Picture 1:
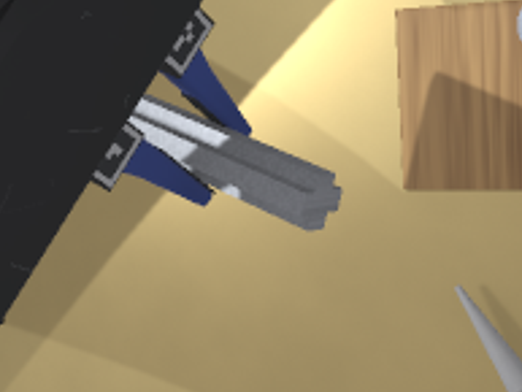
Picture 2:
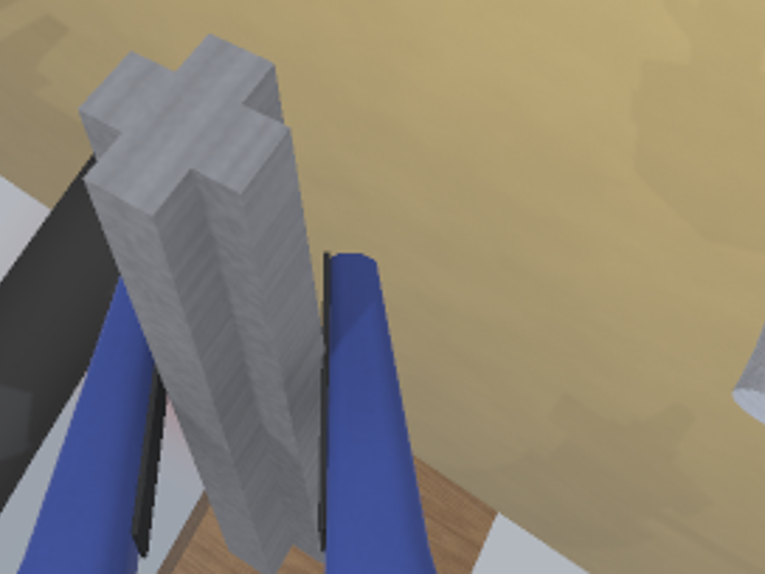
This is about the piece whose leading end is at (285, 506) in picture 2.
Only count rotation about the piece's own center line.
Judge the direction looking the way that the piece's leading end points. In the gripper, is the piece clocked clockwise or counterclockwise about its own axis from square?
Clockwise
